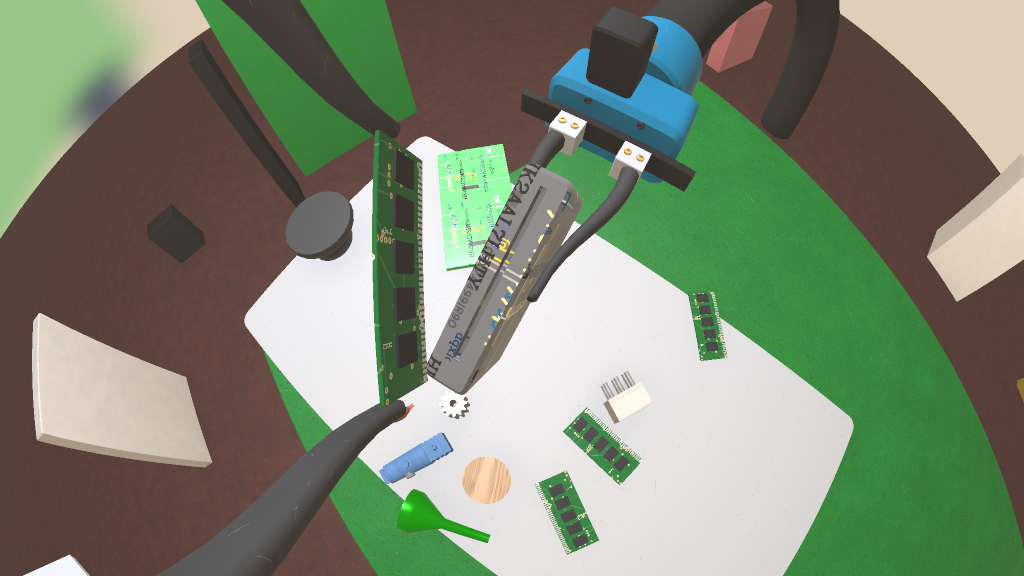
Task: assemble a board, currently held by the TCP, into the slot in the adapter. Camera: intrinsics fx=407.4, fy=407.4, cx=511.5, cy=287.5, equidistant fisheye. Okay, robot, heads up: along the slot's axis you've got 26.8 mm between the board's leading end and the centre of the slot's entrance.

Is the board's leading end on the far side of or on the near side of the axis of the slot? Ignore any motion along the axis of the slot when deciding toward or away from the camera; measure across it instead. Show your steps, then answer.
Leading end at (421, 269), slot at (497, 278)
Gap along the axis ≈ 26.8 mm
Pushed straight in, it lands at (450, 265)
Its miss has a component of 43.2 px to the far side
Scale that way ≈ 2.35 px/mm
Offset = 43.2 / 2.35 = 18.4 mm
=> Far side

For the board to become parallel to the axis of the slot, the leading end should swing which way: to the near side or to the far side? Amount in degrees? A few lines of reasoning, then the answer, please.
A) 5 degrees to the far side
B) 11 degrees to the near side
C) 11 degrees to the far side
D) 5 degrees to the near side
Leading end at (421, 269)
30 mm back along its center line: (380, 266)
If it were straight, that would be at (374, 276)
The difference has a component of 7.4 px to the near side
At about 2.96 px/mm, that's 7.4 / 2.96 = 2.5 mm
Its back end leans asin(2.5 / 30) = 5° that way, so its leading end points to the far side
=> D

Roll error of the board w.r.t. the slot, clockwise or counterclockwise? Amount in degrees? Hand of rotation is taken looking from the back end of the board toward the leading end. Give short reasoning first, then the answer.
Across its leading end, its midline runs from (420, 165) to (425, 376)
Matched to the slot, that would run from (472, 174) to (377, 359)
So it's rolled about 31° counterclockwise
=> 31 degrees counterclockwise
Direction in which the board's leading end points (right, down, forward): [0.17, -0.01, 0.98]
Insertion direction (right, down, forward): [0.24, -0.10, 0.97]
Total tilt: 7 degrees
